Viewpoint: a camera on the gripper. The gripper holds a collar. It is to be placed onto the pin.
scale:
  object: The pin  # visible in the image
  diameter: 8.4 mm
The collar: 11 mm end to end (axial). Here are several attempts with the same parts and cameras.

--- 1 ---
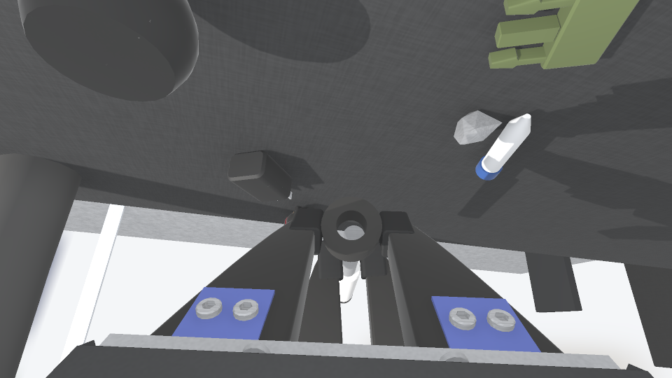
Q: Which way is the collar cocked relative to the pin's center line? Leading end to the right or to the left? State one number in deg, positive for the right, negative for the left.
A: 1
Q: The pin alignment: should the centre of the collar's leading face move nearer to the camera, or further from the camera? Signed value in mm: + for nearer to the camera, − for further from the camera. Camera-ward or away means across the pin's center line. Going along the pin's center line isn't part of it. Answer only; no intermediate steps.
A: -1

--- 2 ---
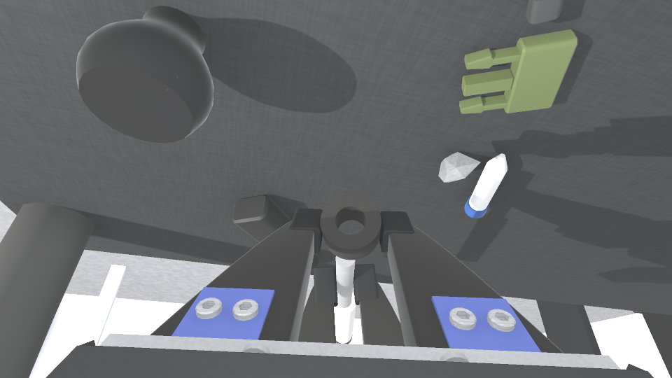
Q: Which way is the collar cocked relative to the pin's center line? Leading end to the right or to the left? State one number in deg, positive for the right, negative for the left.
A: 3
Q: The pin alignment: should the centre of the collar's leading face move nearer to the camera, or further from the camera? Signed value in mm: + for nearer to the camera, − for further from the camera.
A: 1

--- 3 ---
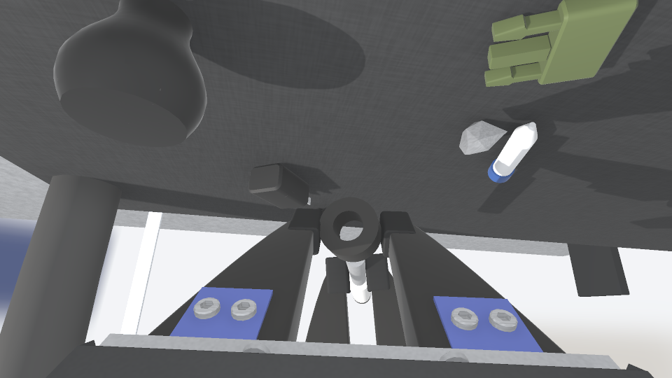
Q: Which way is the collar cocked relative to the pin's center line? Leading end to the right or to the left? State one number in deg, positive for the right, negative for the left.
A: 8
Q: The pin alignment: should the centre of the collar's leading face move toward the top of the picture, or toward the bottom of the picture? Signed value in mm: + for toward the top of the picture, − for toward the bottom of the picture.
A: -5

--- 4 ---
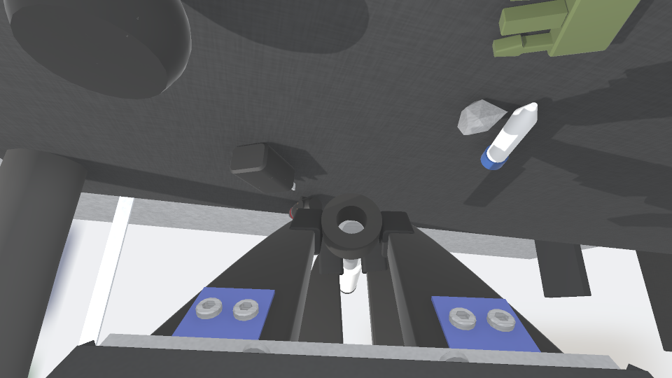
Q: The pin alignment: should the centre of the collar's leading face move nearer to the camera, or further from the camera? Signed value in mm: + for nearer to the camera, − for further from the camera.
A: -1

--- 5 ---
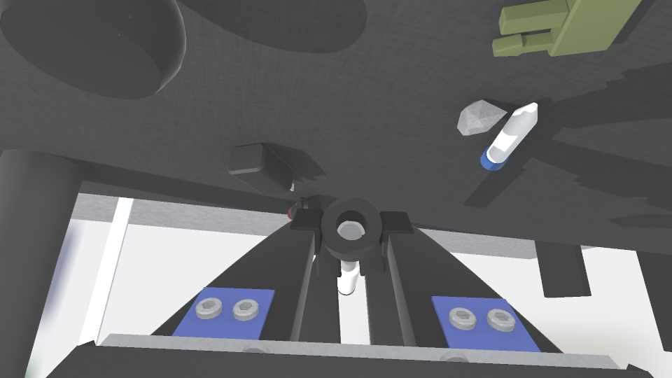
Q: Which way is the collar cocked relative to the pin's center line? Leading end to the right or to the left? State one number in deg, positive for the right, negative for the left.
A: 0
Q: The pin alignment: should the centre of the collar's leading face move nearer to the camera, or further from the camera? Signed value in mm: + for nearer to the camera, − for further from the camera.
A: 0

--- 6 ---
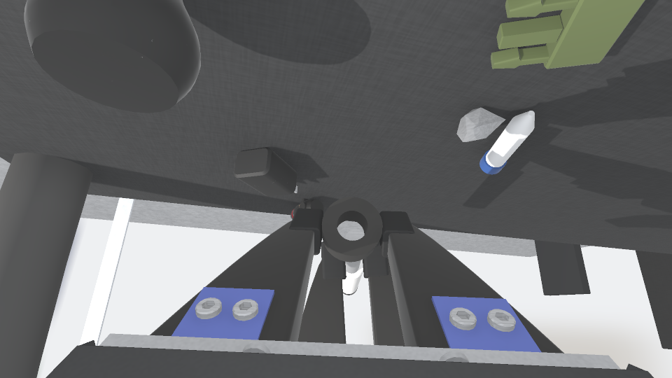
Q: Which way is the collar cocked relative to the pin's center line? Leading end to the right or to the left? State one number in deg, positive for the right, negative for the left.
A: -3
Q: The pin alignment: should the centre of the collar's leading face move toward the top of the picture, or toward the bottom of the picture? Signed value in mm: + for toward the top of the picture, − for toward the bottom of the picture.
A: 0

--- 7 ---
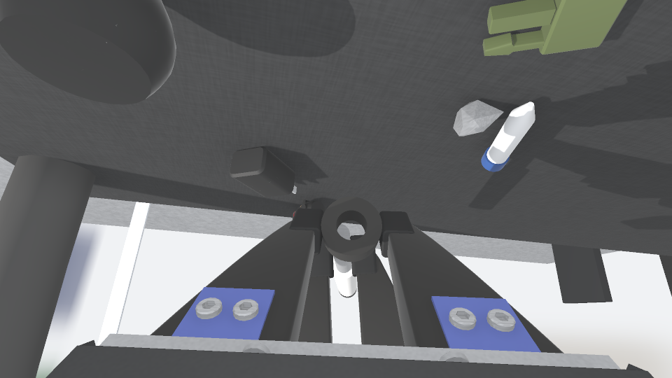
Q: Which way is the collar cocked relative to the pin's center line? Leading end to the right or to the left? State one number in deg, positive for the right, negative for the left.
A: -2
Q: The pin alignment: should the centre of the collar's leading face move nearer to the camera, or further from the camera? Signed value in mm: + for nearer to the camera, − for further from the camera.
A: -1

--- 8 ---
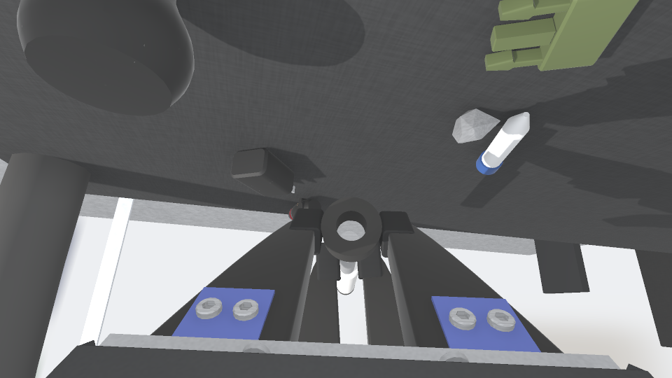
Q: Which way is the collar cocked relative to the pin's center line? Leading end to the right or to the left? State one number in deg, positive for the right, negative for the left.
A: 0
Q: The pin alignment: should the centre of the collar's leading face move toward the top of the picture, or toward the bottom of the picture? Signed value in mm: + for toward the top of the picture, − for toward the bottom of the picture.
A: -1
